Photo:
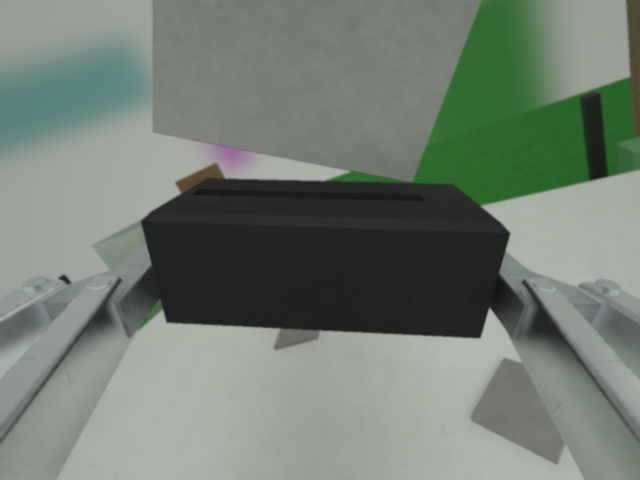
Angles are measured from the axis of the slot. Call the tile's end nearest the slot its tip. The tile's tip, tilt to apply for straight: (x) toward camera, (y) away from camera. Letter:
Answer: x
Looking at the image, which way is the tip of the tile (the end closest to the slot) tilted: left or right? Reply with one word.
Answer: left
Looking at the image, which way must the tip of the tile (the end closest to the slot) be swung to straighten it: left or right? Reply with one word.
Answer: right
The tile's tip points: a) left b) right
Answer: a
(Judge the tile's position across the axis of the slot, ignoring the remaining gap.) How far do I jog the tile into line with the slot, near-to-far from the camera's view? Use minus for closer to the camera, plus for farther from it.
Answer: +5 mm
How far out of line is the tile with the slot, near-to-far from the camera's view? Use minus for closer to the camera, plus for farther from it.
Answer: -5 mm
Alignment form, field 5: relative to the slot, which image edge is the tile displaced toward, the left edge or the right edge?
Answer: Left edge
